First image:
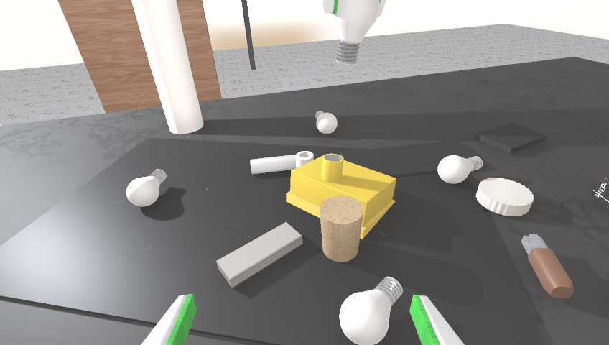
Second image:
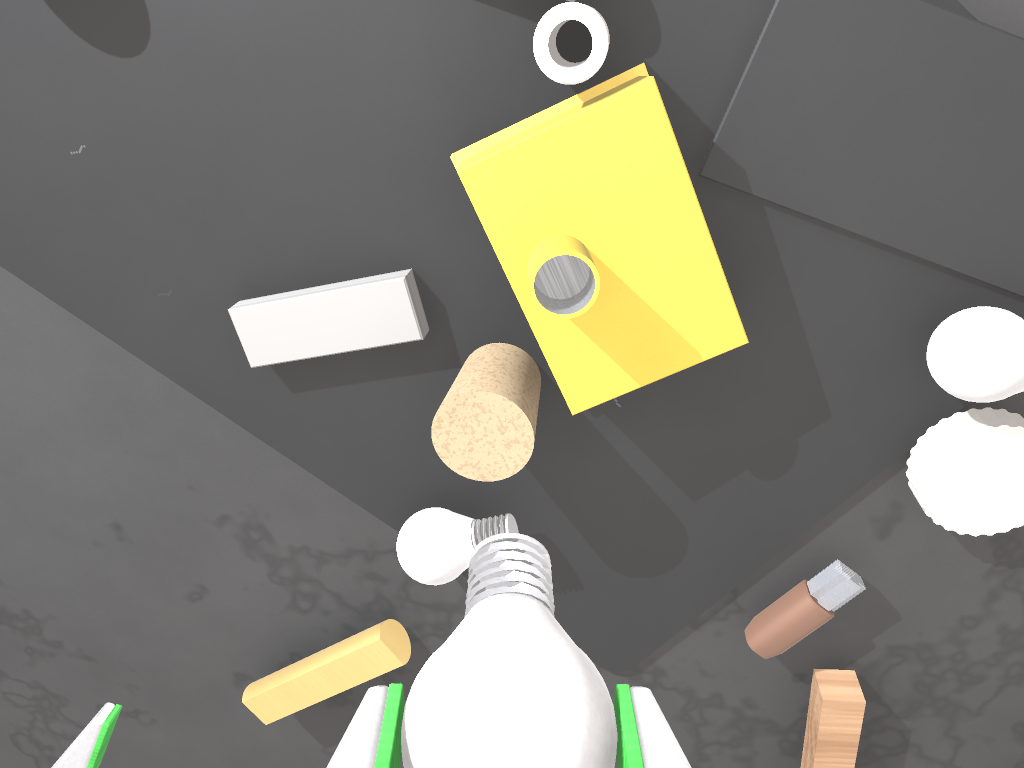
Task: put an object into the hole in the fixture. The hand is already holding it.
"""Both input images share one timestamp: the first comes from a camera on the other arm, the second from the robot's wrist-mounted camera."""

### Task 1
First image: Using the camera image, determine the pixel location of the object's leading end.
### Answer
(345, 62)
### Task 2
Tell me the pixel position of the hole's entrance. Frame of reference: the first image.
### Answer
(333, 157)
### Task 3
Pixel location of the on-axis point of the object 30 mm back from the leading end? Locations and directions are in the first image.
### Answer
(355, 10)
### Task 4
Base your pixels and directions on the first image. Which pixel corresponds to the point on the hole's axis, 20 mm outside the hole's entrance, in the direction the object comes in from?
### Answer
(335, 135)
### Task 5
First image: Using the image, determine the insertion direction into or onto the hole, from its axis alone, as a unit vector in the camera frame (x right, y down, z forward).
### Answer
[-0.05, 0.89, 0.45]
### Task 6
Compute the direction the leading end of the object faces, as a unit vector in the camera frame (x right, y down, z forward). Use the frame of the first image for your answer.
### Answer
[-0.11, 0.82, 0.56]
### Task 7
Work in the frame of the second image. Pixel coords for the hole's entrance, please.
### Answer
(564, 285)
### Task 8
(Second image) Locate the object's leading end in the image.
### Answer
(510, 561)
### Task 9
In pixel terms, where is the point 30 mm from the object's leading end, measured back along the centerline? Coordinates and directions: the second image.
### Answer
(509, 725)
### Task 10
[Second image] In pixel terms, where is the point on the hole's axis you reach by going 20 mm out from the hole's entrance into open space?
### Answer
(570, 308)
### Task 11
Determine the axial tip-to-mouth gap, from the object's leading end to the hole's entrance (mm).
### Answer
80.8 mm
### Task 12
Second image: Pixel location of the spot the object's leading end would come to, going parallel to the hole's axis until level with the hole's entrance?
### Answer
(509, 377)
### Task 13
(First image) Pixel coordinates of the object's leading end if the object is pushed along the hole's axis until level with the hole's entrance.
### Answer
(334, 172)
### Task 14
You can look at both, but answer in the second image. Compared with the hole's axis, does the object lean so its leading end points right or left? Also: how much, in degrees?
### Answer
right, 1.3°
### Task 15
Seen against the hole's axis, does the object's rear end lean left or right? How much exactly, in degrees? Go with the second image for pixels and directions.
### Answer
left, 1.3°
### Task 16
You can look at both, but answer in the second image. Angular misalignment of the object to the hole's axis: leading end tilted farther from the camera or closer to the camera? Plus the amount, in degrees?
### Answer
closer, 8.5°
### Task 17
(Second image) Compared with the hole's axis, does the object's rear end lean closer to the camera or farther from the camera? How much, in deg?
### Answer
farther, 8.5°
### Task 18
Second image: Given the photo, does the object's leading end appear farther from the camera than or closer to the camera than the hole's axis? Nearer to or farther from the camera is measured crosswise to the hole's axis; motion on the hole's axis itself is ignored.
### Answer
farther
